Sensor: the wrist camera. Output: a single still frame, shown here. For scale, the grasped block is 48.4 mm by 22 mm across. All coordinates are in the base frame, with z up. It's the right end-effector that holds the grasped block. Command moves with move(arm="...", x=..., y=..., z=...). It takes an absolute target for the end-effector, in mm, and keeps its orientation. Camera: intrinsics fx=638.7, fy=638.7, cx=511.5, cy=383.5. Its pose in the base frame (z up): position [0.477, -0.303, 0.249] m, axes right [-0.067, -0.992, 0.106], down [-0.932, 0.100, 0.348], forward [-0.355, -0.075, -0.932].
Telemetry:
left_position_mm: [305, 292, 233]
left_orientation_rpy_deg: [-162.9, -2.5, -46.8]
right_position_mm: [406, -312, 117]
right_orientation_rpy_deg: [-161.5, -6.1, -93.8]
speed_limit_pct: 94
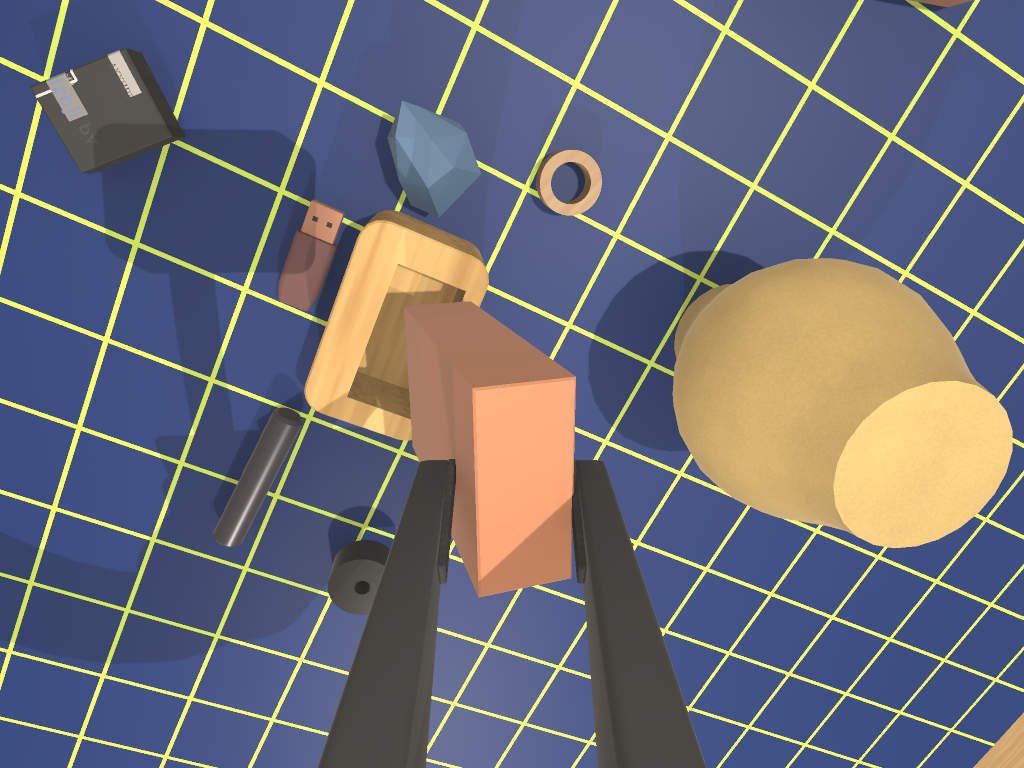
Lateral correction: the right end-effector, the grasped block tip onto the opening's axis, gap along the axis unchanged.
move(arm="right", x=414, y=-301, z=117)
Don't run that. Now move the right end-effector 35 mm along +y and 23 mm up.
move(arm="right", x=406, y=-277, z=140)
